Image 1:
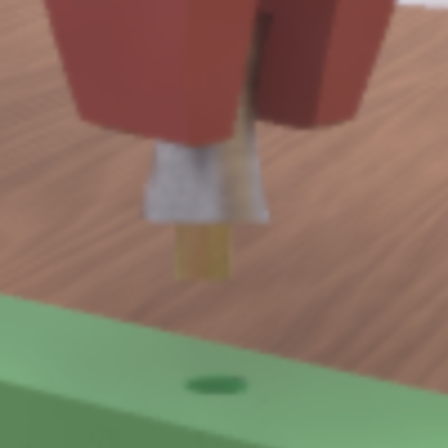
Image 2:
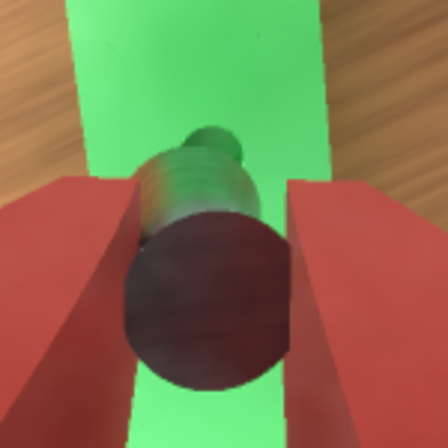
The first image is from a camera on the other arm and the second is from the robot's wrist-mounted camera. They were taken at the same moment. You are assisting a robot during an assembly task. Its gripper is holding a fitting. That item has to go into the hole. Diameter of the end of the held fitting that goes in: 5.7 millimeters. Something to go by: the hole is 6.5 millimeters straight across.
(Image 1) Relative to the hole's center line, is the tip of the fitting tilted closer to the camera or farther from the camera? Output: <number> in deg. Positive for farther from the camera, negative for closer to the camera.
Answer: -12
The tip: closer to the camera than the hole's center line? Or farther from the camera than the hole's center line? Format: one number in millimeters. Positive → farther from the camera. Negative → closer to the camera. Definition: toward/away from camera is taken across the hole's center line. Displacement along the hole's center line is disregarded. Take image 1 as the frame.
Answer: -1.5
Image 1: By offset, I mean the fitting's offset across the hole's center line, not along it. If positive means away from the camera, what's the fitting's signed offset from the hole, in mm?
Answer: -1.5 mm
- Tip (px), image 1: (203, 279)
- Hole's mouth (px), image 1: (216, 384)
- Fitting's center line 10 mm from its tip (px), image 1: (205, 176)
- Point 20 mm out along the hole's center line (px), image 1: (223, 187)
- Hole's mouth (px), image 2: (211, 157)
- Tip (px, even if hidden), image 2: (184, 200)
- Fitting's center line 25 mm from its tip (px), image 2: (213, 296)
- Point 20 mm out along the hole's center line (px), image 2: (204, 246)
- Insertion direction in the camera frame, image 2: [-0.02, -0.26, 0.97]
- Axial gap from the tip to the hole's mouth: 11.1 mm
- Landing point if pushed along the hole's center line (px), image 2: (190, 155)
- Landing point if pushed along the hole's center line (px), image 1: (199, 388)
